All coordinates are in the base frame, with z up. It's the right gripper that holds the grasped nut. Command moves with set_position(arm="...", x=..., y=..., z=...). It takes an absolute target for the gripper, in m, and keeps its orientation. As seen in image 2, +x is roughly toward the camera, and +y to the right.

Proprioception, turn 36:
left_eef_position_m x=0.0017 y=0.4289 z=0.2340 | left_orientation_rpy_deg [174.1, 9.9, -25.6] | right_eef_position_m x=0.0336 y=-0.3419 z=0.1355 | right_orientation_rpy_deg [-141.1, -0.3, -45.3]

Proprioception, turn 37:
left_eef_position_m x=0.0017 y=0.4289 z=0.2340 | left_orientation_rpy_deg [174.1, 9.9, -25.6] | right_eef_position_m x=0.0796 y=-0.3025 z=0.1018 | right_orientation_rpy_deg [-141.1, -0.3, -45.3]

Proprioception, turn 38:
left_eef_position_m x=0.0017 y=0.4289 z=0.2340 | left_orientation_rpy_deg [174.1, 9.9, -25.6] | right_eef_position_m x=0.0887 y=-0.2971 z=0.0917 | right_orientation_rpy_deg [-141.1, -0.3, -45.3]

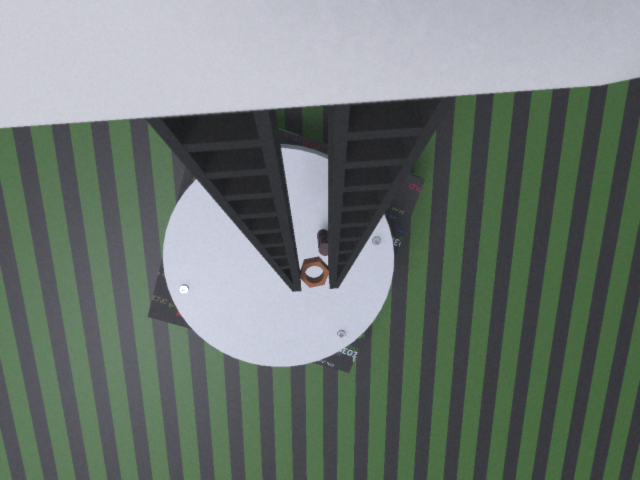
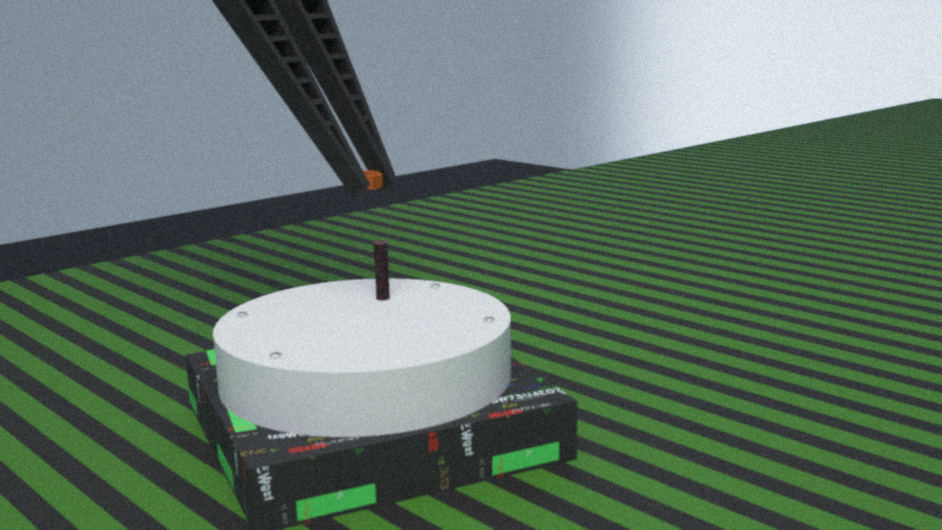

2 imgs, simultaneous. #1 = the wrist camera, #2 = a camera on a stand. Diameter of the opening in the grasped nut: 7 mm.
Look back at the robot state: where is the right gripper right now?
x=0.0887 y=-0.2971 z=0.0917
